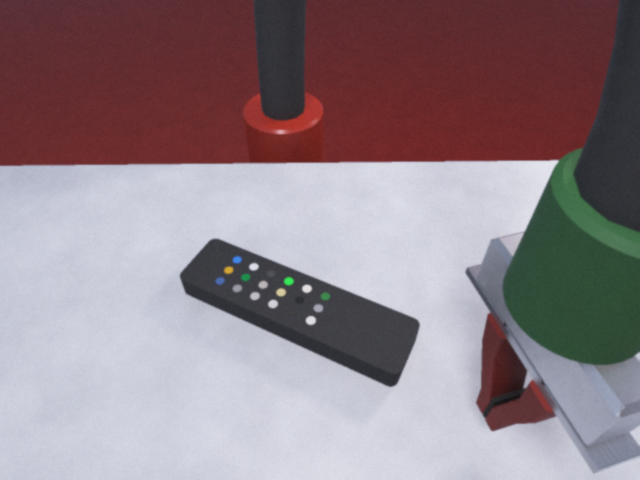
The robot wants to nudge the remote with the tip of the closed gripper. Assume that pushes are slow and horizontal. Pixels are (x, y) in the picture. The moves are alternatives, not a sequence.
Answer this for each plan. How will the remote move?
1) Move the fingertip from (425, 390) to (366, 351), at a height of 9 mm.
It slides along with almost no turn.
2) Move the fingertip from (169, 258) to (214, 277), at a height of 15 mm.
It slides along with almost no turn.
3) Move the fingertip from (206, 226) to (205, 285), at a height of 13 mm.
It slides, and turns counterclockwise by about 20° (seen from above).
